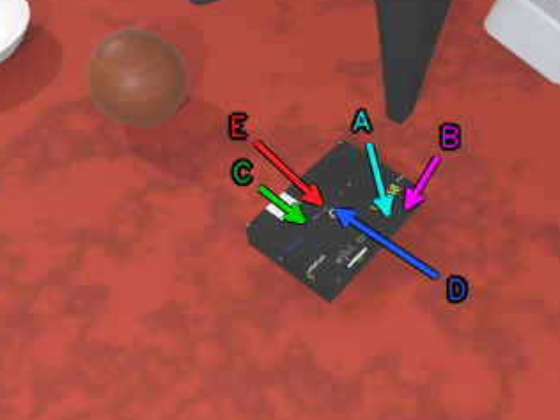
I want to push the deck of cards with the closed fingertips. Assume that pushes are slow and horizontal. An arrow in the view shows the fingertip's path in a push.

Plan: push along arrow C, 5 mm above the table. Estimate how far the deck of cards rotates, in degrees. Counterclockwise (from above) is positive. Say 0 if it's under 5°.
10
